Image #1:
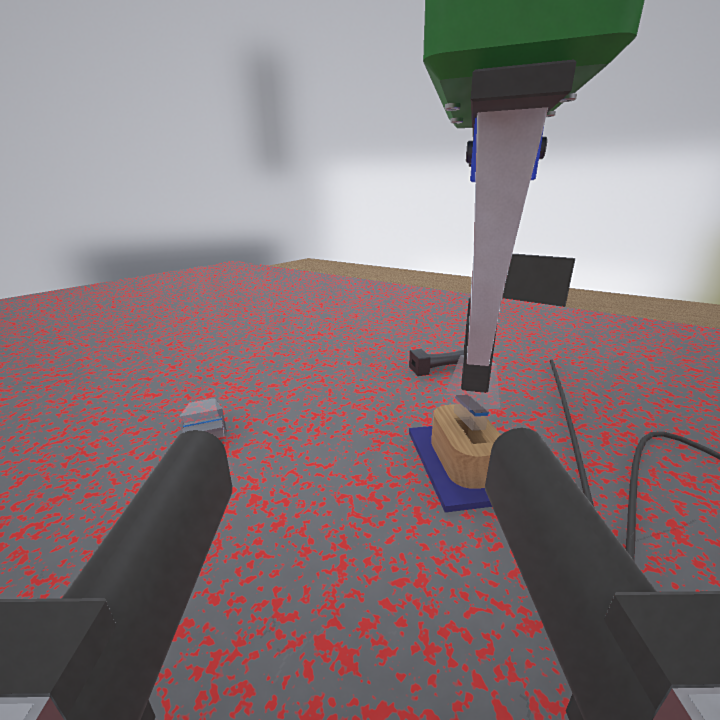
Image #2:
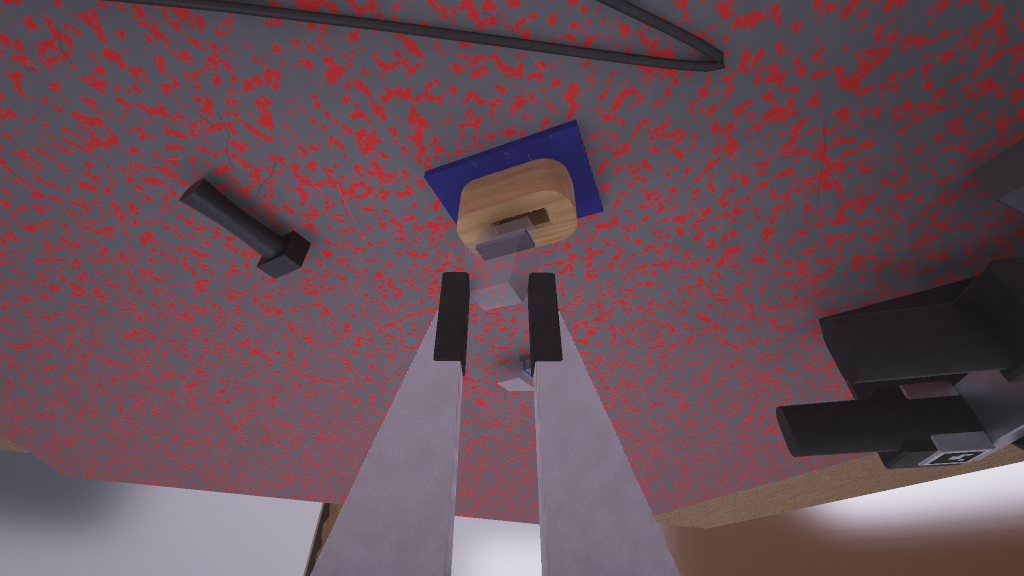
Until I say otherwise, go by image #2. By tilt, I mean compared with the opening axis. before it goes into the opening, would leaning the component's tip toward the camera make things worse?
no
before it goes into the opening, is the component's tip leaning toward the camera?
no
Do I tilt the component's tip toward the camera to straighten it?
Yes.
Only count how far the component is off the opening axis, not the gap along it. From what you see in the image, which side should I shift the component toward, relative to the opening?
The right
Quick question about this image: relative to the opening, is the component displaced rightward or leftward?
It's displaced leftward.
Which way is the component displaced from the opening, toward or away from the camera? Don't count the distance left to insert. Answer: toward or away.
away
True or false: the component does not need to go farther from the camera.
True
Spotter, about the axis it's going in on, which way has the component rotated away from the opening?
Counterclockwise
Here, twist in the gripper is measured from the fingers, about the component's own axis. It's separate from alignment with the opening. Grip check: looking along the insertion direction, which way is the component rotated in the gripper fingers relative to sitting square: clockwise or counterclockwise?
Counterclockwise
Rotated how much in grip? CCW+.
+28°
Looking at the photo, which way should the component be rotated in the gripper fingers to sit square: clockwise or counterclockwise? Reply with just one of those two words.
clockwise
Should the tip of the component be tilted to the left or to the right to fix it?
The tip should be tilted to the left.
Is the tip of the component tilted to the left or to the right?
The tip is tilted to the right.
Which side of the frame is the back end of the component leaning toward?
Left
